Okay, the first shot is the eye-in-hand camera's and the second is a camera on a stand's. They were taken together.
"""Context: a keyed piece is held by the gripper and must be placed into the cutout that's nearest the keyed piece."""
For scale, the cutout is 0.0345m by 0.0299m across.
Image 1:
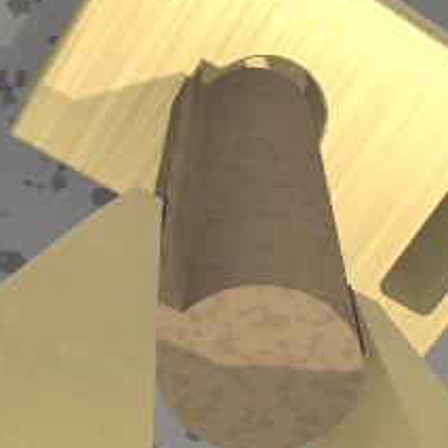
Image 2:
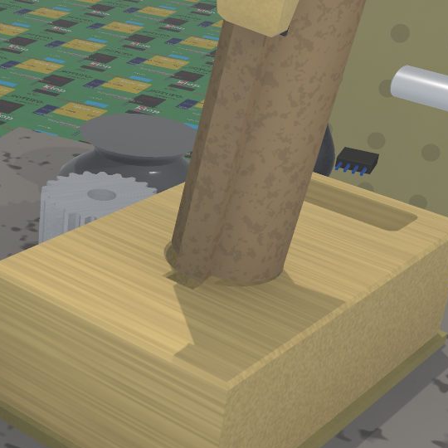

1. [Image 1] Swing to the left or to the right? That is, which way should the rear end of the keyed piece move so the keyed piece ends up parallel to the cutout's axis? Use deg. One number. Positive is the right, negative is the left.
5
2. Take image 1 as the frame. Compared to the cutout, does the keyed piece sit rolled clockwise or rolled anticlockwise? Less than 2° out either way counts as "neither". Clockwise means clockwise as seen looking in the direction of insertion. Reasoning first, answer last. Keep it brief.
Across its tip, its midline runs from (188, 93) to (313, 157)
Matched to the cutout, that would run from (191, 89) to (311, 161)
So it's rolled about 4° anticlockwise
=> anticlockwise
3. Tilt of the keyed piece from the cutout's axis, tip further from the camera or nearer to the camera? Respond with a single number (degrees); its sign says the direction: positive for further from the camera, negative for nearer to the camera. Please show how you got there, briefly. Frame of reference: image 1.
If it were straight, the keyed piece would be seen about 18° from end-on
It's seen about 23° from end-on
Its rear end leans 23 - 18 = 5° further from the camera, so its tip points nearer to the camera
=> -5
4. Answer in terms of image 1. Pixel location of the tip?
(252, 125)
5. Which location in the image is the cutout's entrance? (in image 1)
(263, 118)
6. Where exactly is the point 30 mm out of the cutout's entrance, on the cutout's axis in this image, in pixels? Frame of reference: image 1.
(276, 160)
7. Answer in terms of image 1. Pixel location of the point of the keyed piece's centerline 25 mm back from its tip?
(253, 172)
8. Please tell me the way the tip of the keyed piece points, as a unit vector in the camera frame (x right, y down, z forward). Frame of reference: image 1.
[0.00, -0.41, 0.91]
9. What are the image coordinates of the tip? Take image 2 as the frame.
(227, 250)
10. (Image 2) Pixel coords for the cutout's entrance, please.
(223, 257)
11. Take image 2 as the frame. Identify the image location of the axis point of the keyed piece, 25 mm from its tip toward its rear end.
(251, 162)
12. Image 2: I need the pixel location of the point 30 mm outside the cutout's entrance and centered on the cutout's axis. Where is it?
(240, 148)
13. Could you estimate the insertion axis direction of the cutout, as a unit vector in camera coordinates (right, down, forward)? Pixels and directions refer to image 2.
[-0.06, 0.86, 0.50]
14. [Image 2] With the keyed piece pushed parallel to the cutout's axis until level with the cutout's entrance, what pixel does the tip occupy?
(225, 263)
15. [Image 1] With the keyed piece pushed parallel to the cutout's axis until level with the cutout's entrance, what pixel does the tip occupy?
(251, 121)
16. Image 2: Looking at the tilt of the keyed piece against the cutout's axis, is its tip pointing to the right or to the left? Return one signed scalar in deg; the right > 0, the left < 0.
-6
